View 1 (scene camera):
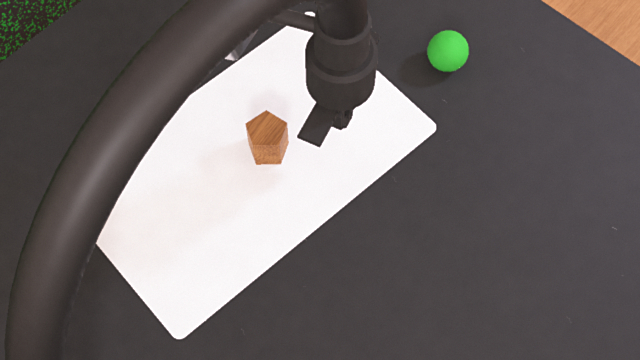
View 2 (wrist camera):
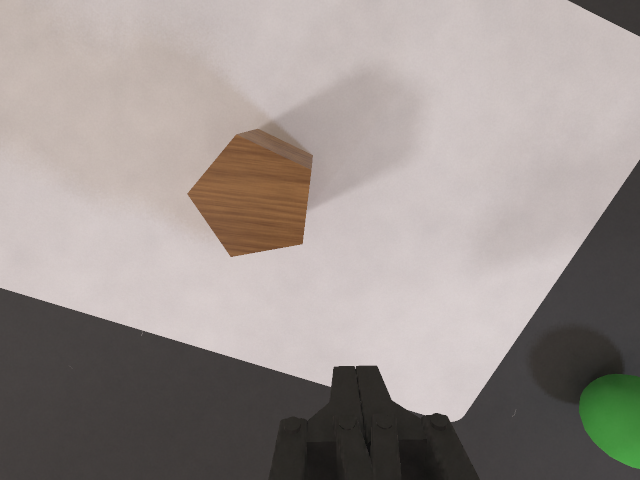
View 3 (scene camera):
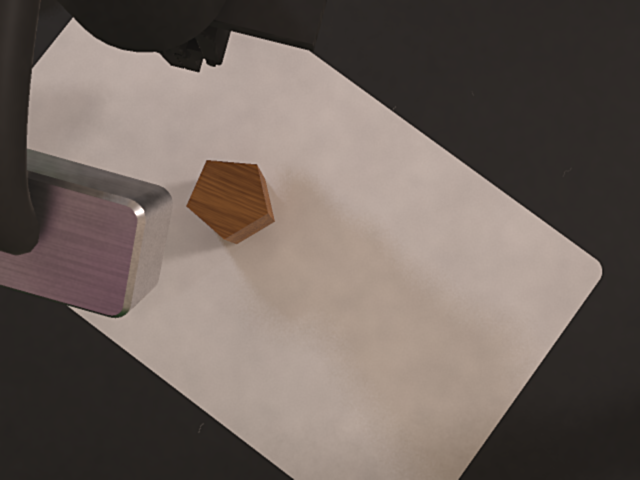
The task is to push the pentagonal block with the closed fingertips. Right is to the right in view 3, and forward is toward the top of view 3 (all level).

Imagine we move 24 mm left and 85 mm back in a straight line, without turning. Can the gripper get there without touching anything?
Yes
